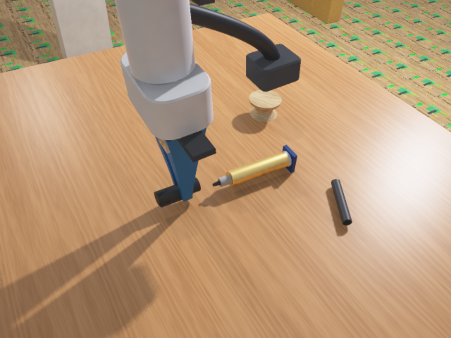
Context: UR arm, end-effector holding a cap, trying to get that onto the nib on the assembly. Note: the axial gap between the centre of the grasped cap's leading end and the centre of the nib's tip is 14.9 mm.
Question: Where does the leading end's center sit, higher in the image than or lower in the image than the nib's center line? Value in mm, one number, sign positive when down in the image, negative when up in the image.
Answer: -6
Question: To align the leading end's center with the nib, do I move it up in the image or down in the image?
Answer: down
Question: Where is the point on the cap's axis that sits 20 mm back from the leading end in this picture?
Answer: [180, 190]
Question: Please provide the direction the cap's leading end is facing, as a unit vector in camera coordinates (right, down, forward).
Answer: [0.88, -0.31, 0.36]
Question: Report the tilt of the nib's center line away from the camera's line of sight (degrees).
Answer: 71
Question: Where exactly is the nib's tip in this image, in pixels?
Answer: [213, 185]
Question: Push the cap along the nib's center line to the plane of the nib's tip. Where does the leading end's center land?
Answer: [210, 179]
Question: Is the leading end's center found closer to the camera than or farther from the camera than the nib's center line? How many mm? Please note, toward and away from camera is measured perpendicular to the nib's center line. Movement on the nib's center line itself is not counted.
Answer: Hard to tell from this view: probably between 8 mm closer and 5 mm farther. I'd look again from closer, or from another side.
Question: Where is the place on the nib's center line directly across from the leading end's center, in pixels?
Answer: [200, 189]
